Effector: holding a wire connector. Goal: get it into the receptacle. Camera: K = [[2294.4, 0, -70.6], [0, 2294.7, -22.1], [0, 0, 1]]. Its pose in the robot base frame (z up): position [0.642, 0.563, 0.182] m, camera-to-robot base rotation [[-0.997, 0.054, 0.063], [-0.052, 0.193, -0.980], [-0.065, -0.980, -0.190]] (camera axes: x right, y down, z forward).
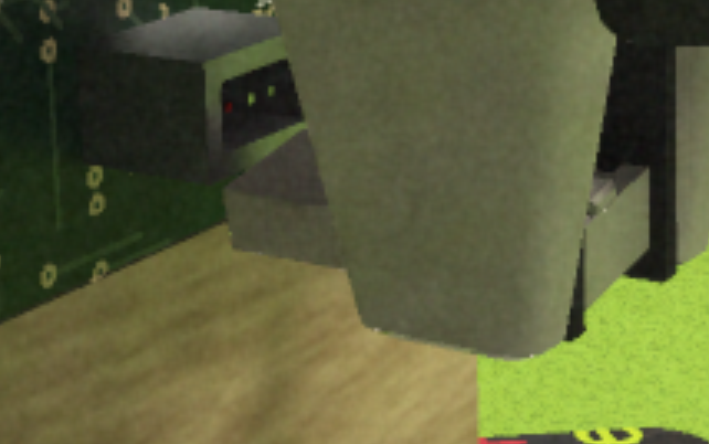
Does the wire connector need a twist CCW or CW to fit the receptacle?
It needs a 10° twist CW.
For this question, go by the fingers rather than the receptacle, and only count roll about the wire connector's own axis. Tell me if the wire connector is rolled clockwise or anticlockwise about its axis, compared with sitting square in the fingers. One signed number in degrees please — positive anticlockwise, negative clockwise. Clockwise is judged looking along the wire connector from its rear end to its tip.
10
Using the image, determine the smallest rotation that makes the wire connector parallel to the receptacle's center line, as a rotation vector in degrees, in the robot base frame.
[0, 0, 0]
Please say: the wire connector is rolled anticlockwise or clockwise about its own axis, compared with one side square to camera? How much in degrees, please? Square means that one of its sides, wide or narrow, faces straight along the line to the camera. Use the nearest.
30 degrees anticlockwise
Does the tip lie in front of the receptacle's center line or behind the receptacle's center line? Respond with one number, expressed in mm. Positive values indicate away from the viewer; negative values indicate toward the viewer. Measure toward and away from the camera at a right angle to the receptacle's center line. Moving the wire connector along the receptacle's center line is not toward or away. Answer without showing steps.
-2.0
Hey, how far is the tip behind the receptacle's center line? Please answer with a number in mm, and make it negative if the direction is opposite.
-2.0
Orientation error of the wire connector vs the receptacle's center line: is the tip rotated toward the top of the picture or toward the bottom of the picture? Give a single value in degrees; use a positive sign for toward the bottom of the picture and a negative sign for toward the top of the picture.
0
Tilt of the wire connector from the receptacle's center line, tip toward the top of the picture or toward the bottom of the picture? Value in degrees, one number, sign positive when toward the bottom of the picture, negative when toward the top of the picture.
0
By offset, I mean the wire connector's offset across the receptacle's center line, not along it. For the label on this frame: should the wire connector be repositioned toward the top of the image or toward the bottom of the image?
Top
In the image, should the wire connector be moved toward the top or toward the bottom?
Top
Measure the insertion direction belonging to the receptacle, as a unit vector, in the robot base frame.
[0.78, -0.63, 0.00]
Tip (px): (266, 187)
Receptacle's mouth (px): (265, 101)
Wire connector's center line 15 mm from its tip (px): (433, 215)
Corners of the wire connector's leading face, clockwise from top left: (219, 188), (302, 126), (311, 187), (229, 251)
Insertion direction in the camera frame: [-0.74, -0.08, 0.67]
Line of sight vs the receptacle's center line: 57 degrees
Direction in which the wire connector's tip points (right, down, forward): [-0.74, -0.08, 0.67]
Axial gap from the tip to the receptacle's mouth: 2.5 mm
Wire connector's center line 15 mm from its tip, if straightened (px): (433, 216)
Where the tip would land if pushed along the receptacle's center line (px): (240, 183)
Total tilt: 0 degrees
